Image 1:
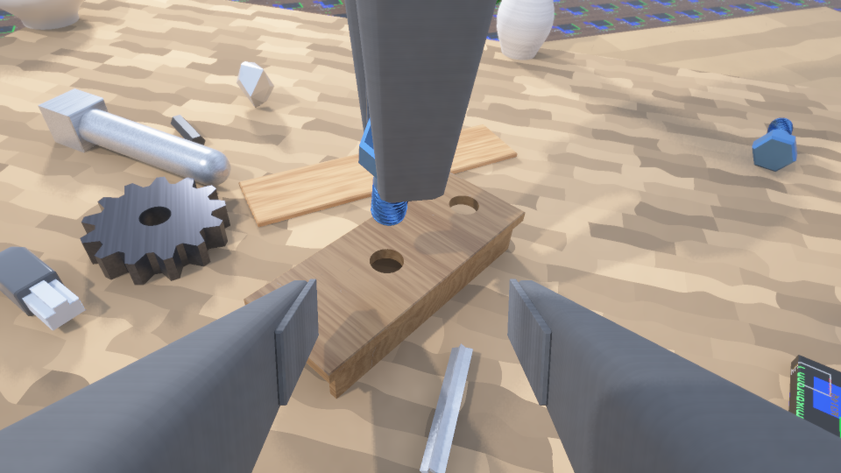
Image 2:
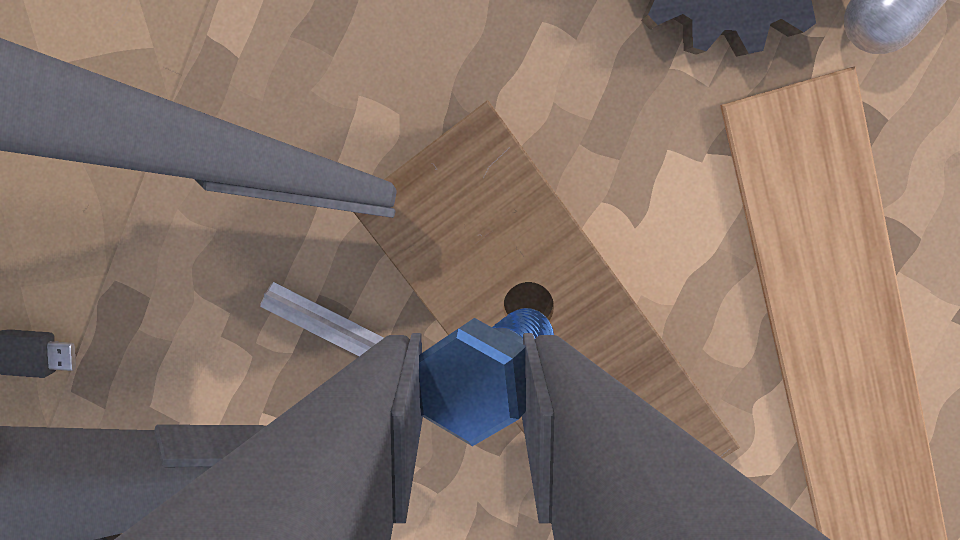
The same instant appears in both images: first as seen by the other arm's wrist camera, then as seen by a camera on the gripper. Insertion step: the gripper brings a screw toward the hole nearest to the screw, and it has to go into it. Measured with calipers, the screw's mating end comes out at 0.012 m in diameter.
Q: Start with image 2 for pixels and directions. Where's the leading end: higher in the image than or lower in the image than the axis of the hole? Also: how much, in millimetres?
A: Lower, 0.1 mm
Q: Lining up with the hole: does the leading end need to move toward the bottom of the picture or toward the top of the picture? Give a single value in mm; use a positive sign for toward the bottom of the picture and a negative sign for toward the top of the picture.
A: -0.1
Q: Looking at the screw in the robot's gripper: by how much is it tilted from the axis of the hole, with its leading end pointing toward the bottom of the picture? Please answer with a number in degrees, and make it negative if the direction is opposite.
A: 0
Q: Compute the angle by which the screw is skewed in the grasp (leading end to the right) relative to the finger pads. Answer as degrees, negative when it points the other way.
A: 22
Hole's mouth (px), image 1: (386, 260)
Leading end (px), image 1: (388, 211)
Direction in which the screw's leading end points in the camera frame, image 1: [-0.11, 0.50, 0.86]
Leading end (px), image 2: (528, 333)
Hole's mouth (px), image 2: (528, 306)
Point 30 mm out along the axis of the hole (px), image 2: (528, 342)
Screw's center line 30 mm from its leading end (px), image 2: (478, 377)
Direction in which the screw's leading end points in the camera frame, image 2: [0.37, -0.19, 0.91]
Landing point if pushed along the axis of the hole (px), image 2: (528, 306)
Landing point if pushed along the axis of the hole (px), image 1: (386, 260)
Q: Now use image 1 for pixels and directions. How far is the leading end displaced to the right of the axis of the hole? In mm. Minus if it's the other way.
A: 0.1
